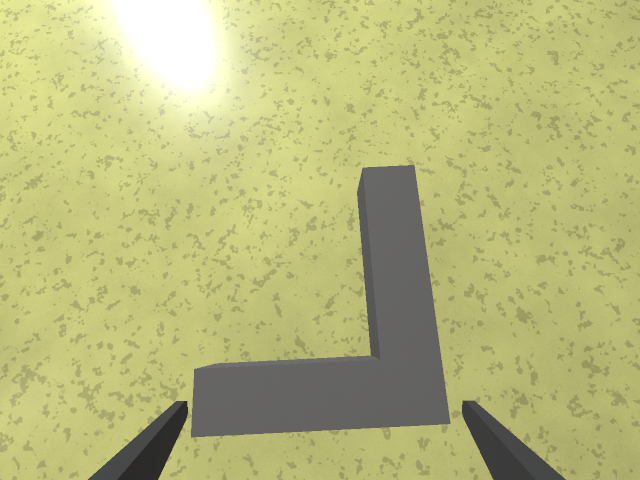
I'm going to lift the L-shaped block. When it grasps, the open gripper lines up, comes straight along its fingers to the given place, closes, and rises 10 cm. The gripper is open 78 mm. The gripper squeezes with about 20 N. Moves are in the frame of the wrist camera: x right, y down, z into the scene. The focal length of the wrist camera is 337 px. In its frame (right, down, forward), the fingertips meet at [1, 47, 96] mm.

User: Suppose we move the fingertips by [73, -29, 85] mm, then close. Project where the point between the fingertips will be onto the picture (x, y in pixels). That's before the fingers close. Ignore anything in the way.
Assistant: [458, 273]

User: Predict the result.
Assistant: A finger hits the L-shaped block on the way in.
